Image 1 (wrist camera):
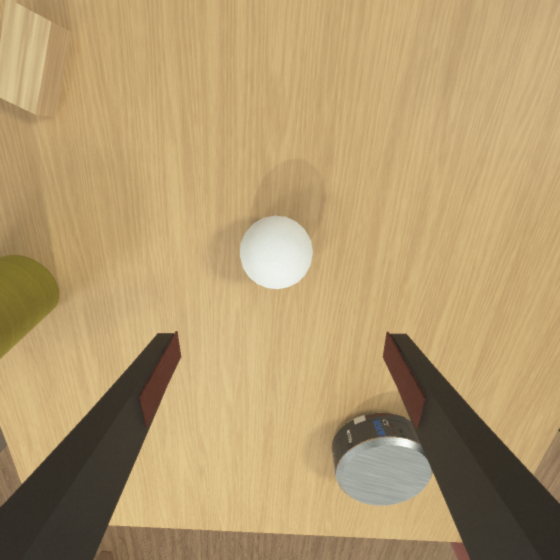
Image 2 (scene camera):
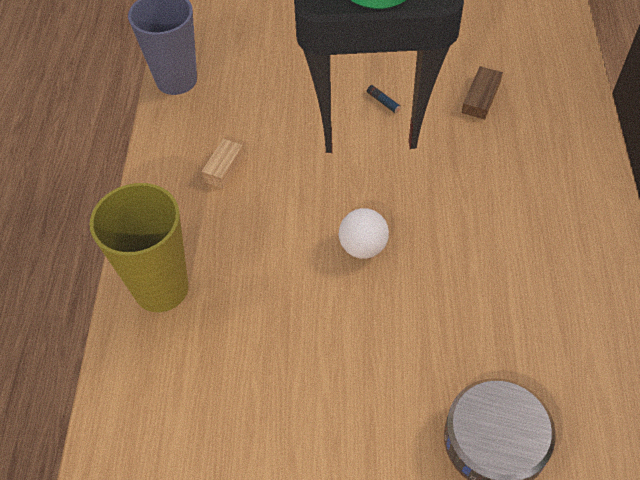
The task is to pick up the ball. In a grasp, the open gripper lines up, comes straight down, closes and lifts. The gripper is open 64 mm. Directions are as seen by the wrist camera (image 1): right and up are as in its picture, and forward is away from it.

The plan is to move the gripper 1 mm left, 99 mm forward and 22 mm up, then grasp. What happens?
It slips out of the fingers as they lift.
